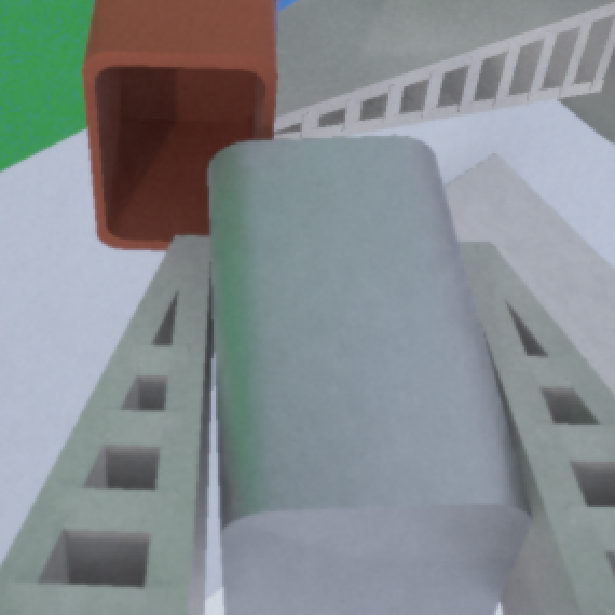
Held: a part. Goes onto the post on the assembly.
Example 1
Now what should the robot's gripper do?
Swing the part's back end 3° left and 2° closer to the camera, pivoting on its leading end. Roll it 2° clockwise, as seen from its back end. Move the part 0.0155 m left and 0.0087 m closer to the camera. Then guide it straight on.
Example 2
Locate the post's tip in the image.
[180, 161]
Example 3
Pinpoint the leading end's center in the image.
[316, 241]
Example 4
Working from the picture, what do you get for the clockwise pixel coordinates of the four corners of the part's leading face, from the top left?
[206, 140], [440, 131], [406, 323], [215, 330]
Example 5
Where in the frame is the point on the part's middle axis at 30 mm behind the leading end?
[357, 553]
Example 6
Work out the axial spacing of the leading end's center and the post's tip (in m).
0.0041 m
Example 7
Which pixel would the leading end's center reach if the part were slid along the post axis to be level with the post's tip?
[313, 209]
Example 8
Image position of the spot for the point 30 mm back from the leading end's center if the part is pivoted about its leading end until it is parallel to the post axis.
[341, 549]
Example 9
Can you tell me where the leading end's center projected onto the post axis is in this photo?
[178, 192]
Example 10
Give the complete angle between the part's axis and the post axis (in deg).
4°
